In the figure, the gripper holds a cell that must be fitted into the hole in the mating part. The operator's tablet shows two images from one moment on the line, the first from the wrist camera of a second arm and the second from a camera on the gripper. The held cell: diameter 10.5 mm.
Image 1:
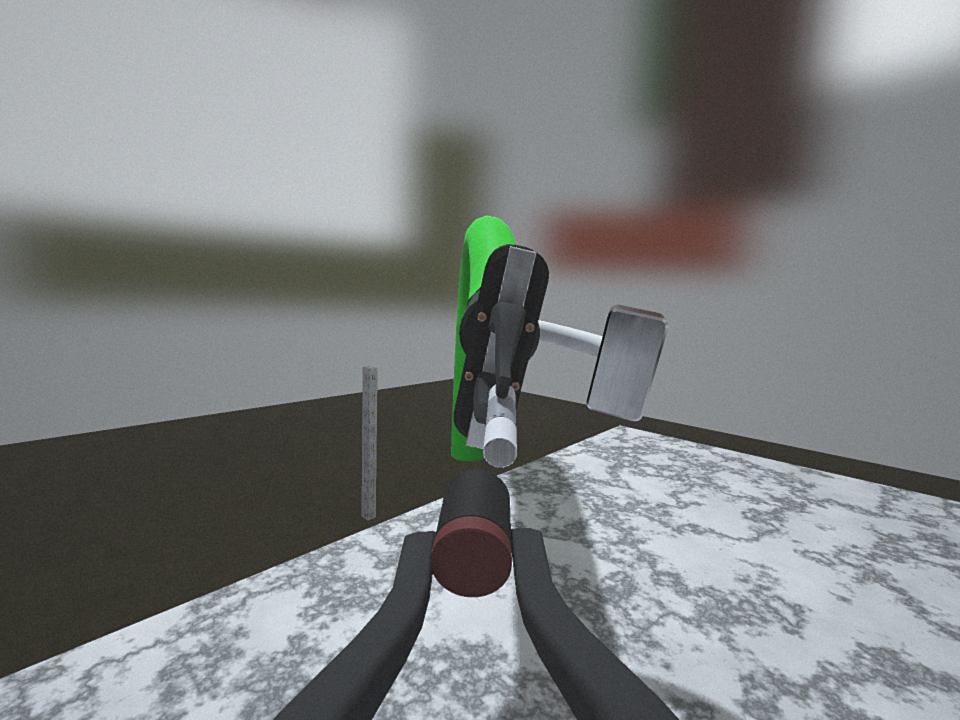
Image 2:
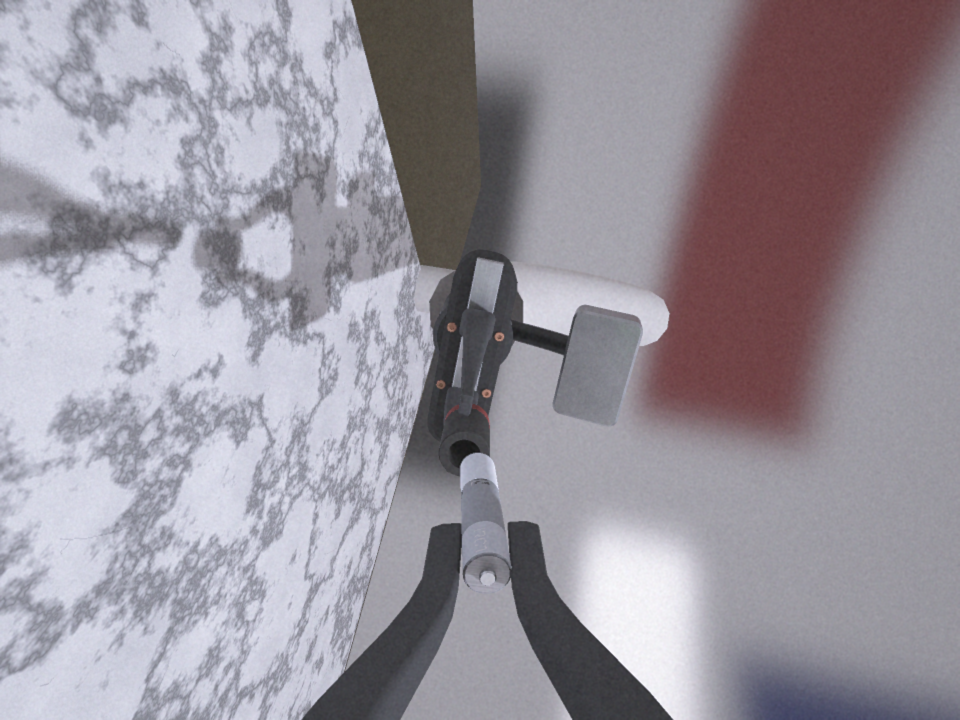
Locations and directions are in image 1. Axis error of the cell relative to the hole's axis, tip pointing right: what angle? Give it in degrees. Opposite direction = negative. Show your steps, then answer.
Tip at (499, 453)
30 mm back along its center line: (501, 410)
If it were straight, that would be at (500, 415)
The difference has a component of 1.0 px right
At about 2.69 px/mm, that's 1.0 / 2.69 = 0.4 mm
Its back end leans asin(0.4 / 30) = 1° that way, so its tip points left
Answer: -1

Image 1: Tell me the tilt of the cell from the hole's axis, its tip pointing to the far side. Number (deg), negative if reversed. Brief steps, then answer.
Tip at (499, 453)
30 mm back along its center line: (501, 410)
If it were straight, that would be at (500, 415)
The difference has a component of 5.0 px to the near side
At about 2.5 px/mm, that's 5.0 / 2.5 = 2.0 mm
Its back end leans asin(2.0 / 30) = 4° that way, so its tip points to the far side
Answer: 4

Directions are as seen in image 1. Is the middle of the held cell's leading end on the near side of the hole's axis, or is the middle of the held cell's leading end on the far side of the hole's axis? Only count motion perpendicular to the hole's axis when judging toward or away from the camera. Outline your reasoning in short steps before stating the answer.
Image 1: tip at (499, 453), hole at (476, 498)
Image 2: tip at (477, 467), hole at (464, 454)
Let g be the gap along the axis, d the offset away from image 1's camera, and s the offset to the right in image 1
s ≈ 6.0 mm
In image 1 it looks 13.7 mm out along the axis: 0.54 g - 0.84 d + 0.04 s = 13.7
In image 2 it looks 4.4 mm across the axis (right is positive): -1.0 d + 0.03 s = 4.4
Solving: g = 18.4 mm, d = -4.2 mm
Answer: near side
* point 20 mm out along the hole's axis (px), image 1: (480, 462)
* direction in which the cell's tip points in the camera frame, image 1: [-0.06, 0.32, -0.95]
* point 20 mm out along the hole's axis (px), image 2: (461, 486)
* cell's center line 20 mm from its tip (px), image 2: (481, 507)
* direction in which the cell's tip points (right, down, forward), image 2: [-0.06, -0.26, 0.96]
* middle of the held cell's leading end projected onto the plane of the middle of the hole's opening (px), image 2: (478, 440)
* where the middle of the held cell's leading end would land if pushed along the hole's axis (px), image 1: (499, 485)

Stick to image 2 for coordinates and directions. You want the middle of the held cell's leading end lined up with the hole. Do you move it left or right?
left
